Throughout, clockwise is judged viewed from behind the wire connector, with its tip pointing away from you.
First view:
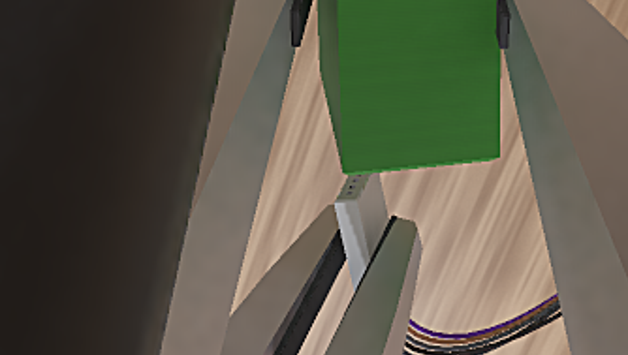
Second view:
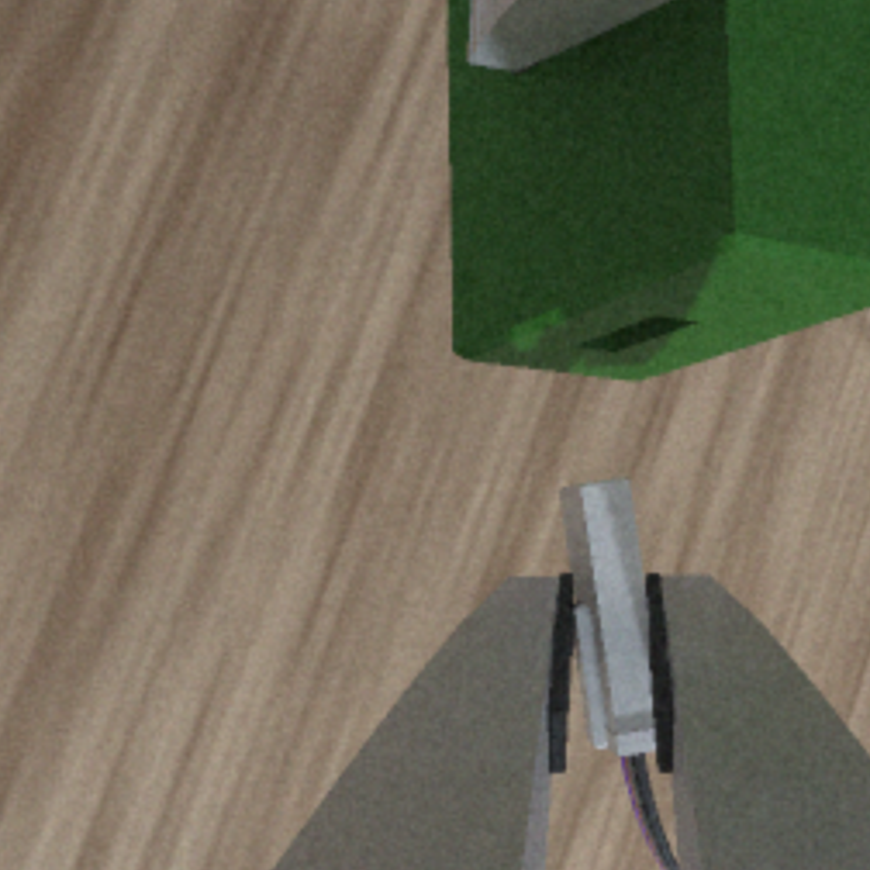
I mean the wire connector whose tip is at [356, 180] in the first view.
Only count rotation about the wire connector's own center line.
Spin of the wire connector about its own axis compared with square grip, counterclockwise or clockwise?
Clockwise
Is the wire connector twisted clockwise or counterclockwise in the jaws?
Clockwise
